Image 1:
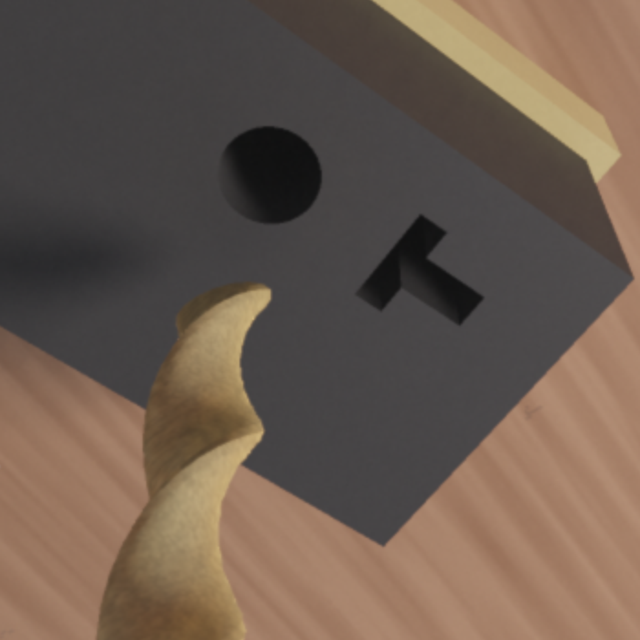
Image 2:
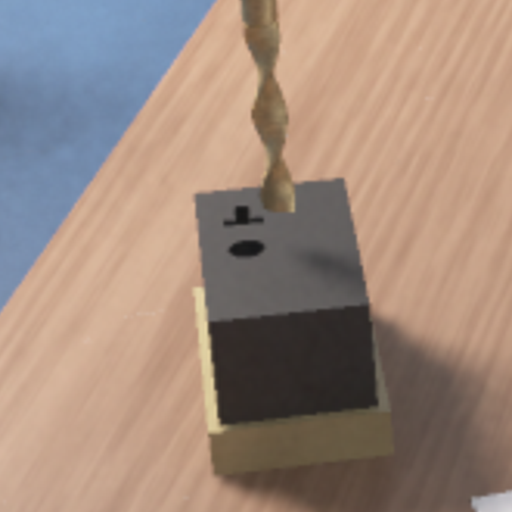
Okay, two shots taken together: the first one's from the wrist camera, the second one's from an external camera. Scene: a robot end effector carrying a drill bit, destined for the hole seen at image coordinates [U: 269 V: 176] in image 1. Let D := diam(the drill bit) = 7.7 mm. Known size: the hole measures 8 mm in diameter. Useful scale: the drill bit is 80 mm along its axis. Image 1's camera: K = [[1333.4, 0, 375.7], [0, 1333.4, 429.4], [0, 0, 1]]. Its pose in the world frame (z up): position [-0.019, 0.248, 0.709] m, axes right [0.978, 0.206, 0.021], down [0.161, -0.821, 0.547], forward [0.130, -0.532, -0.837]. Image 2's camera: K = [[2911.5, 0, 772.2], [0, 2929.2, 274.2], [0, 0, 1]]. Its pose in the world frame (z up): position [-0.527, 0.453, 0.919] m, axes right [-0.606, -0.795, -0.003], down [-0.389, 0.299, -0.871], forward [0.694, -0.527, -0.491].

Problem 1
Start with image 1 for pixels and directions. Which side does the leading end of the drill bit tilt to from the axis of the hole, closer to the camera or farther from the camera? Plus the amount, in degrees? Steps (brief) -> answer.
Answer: Leading end at [223, 307]
30 mm back along its center line: [182, 562]
If it were straight, that would be at [182, 562]
The difference has a component of 0.0 px closer to the camera
At about 14.04 px/mm, that's 0.0 / 14.04 = 0.0 mm
Its back end leans asin(0.0 / 30) = 0° that way
Answer: 0°
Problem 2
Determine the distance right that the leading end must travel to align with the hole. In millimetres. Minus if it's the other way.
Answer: 2.1
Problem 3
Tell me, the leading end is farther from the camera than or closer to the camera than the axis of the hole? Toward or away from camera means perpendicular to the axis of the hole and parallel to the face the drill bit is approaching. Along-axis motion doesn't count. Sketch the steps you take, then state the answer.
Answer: Image 1: leading end at [223, 307], hole at [269, 176]
Image 2: leading end at [278, 208], hole at [246, 248]
Let g be the gap along the axis, d the offset away from image 1's camera, and s the offset to the right in image 1
s ≈ -2.1 mm
In image 1 it looks 10.0 mm out along the axis: 0.38 g + 0.92 d + 0.02 s = 10.0
In image 2 it looks 7.9 mm out along the axis: 0.88 g + 0.22 d + 0.42 s = 7.9
Solving: g = 8.1 mm, d = 7.6 mm
Answer: farther
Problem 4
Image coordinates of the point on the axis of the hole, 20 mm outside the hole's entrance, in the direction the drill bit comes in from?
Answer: [255, 297]
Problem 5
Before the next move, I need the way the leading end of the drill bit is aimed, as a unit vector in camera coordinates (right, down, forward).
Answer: [-0.02, -0.55, 0.84]
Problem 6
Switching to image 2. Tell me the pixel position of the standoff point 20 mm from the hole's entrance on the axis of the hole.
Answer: [238, 166]
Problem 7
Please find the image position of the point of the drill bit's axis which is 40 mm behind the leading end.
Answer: [262, 39]
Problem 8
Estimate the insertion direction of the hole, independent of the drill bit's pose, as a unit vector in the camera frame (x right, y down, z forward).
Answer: [0.00, 0.87, 0.49]
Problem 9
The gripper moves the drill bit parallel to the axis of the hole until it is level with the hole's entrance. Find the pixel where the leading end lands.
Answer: [281, 241]
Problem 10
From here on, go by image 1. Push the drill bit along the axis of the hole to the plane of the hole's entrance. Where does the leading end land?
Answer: [230, 259]
